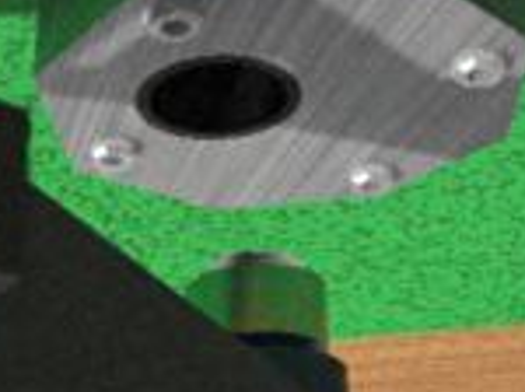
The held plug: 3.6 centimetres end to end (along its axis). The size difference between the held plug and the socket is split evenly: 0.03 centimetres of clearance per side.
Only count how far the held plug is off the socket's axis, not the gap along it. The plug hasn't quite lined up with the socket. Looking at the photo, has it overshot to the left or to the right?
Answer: It has overshot to the right.

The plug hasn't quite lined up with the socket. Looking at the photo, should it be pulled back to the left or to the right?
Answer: It should be pulled back to the left.

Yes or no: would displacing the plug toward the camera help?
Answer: Yes

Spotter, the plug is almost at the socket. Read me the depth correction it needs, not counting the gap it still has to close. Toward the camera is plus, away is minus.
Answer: +2.9 mm

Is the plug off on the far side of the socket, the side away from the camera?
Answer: Yes
